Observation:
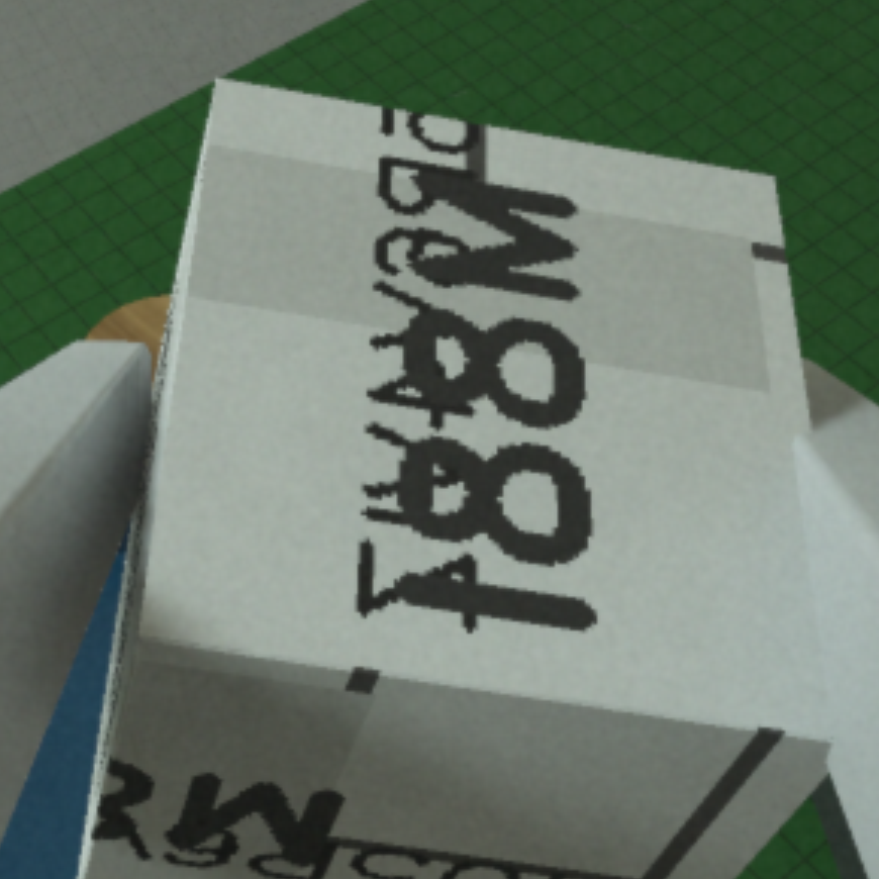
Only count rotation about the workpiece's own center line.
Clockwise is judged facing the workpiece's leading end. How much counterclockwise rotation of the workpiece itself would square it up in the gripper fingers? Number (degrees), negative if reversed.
-13
